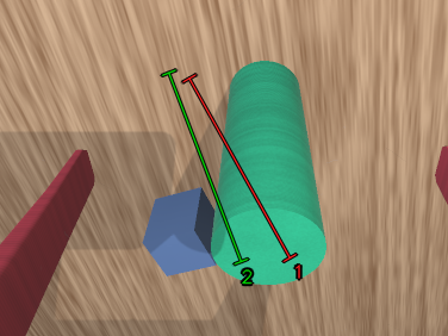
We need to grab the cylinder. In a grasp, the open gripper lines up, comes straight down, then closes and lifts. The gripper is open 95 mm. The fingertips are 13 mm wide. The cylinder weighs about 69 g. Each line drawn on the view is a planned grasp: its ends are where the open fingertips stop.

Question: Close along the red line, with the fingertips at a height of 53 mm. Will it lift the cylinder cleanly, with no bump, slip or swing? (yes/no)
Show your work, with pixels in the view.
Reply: Open fingertips: [189, 78] and [289, 257]
Way in: clear.
The fingers overlap it by 33 mm from their tips.
Width at the pads: 33 mm
Once gripped, the pads press on it about 10° from head-on.
Weight: about 69 g
Center of mass: [266, 151], 9 mm horizontally from the middle of where it's gripped
The pads can hold that.
Answer: yes
